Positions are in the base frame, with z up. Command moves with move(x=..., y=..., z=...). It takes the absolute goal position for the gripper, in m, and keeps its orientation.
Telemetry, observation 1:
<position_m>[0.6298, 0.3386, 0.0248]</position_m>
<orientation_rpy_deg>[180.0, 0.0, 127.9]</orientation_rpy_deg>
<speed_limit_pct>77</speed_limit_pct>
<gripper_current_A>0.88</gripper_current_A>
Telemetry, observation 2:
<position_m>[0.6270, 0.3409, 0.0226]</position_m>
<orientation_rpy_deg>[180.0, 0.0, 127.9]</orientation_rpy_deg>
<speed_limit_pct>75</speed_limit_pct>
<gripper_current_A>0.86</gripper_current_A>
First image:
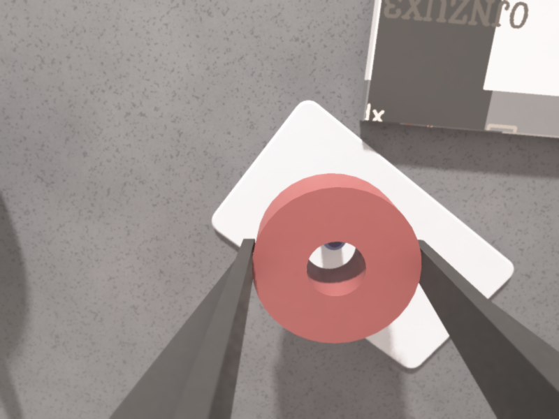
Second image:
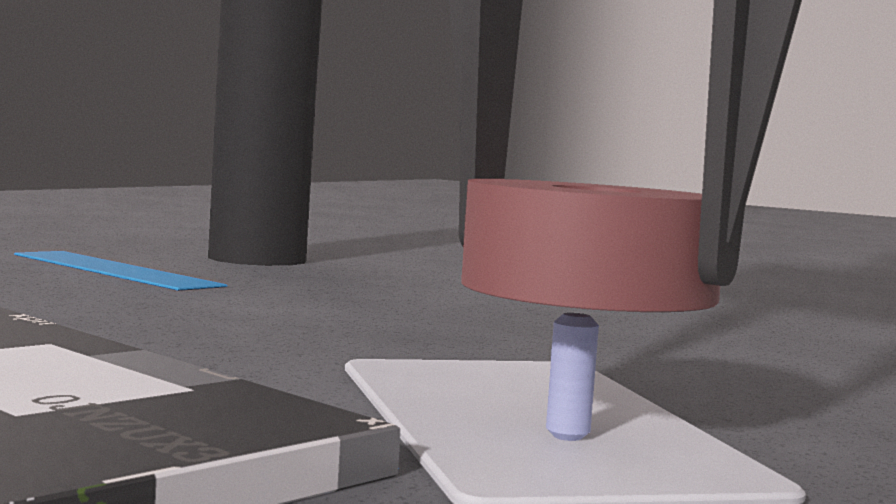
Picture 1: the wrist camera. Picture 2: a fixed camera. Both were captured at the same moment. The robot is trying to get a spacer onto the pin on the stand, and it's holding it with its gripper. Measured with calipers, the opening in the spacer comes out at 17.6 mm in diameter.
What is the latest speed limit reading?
75%
